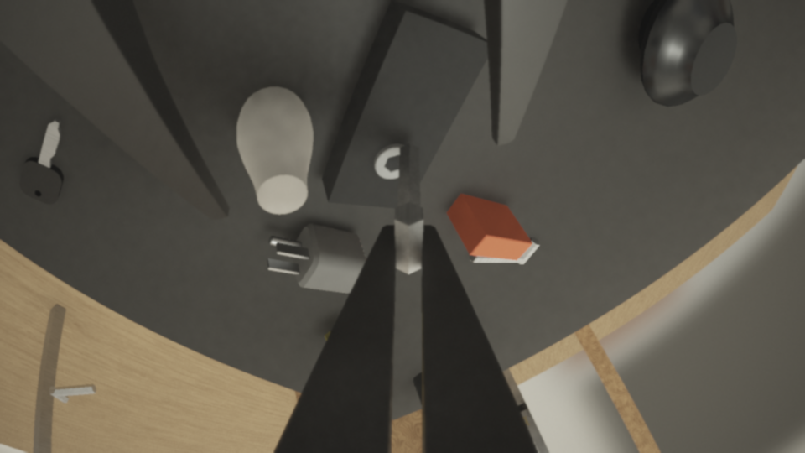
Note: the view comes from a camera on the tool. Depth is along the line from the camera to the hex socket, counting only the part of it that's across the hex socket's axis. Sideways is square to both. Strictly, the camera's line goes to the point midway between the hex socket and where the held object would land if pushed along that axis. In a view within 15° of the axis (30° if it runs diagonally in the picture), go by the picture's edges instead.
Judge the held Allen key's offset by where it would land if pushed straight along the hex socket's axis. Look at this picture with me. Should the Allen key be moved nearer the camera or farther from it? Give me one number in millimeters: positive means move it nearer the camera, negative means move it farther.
-7 mm
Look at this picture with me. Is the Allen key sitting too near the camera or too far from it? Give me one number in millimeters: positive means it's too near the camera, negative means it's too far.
+7 mm
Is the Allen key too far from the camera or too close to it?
Too close to the camera, by 7 mm.
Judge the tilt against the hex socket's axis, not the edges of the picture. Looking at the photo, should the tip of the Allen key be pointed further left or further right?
It should be pointed further left.
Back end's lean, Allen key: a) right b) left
b
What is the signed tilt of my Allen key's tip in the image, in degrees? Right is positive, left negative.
18°
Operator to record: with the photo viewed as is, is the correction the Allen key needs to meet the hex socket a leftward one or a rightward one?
Leftward
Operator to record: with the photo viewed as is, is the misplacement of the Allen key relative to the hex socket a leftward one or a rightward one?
Rightward
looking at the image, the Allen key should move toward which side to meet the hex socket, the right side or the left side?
the left side
